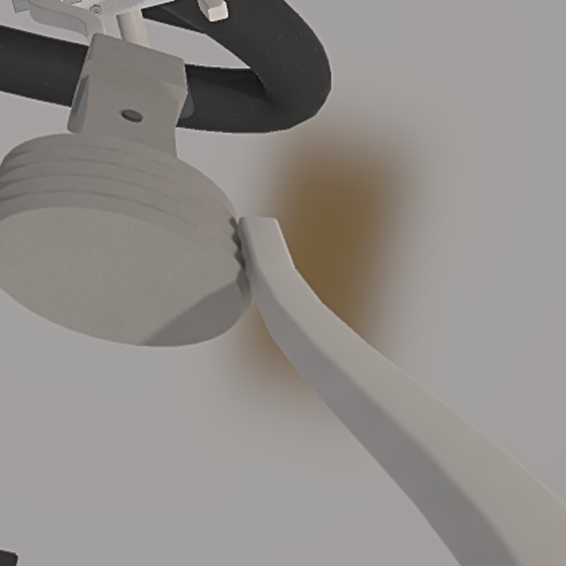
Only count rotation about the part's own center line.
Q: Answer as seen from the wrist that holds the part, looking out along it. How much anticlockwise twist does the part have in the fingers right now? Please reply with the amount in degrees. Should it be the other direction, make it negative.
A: -16
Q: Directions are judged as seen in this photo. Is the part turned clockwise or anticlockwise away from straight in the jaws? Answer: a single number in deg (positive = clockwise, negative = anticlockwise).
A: +16
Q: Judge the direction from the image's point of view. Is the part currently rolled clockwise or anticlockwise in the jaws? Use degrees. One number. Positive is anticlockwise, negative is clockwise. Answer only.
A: -16
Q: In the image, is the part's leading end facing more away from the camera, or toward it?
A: Away
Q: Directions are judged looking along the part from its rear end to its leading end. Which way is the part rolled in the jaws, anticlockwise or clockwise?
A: Clockwise
